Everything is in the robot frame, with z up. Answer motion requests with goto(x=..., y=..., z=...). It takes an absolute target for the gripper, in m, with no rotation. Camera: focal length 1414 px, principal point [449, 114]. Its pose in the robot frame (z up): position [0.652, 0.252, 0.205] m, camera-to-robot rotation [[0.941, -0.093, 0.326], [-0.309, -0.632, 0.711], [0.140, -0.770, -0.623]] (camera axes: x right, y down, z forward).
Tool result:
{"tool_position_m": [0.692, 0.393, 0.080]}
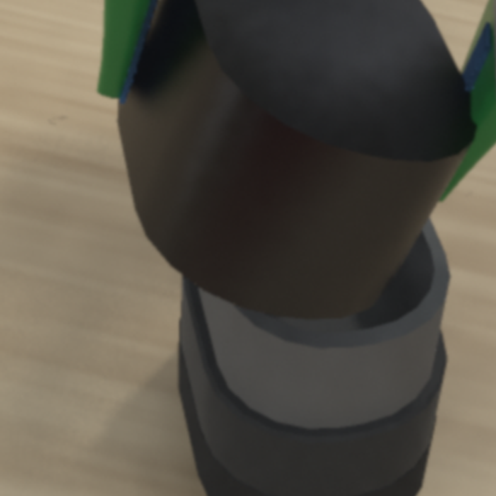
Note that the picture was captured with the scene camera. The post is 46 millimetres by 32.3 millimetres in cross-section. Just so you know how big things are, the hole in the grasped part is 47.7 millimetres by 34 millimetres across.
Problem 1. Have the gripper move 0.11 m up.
goto(x=0.692, y=0.393, z=0.190)
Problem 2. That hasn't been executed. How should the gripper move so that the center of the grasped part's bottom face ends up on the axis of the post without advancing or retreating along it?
goto(x=0.703, y=0.394, z=0.080)
